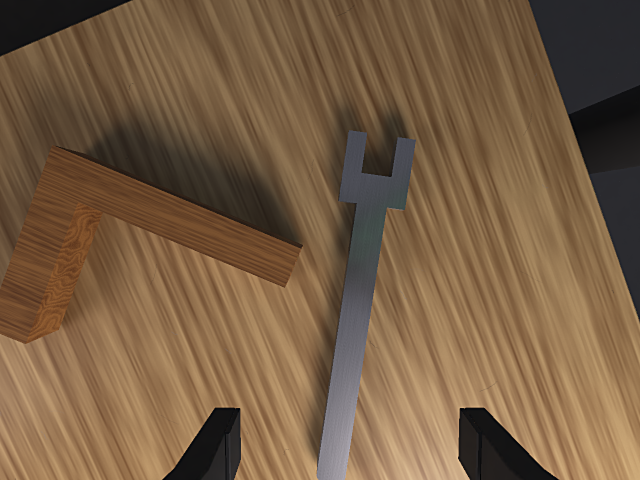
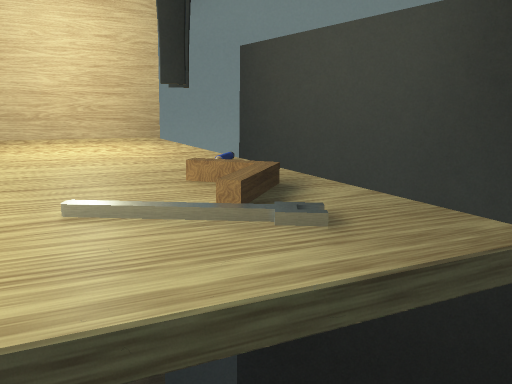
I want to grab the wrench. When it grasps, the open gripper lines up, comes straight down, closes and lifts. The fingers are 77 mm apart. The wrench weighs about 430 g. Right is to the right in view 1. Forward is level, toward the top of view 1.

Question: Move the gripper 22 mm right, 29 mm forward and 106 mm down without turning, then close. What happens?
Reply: It's held firmly, and lifts cleanly.

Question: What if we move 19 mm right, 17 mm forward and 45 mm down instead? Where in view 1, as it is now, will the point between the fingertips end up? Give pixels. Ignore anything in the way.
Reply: (381, 341)

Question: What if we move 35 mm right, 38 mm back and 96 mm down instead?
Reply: (391, 397)

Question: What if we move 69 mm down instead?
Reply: (339, 355)

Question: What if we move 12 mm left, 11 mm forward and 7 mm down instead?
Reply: (315, 394)
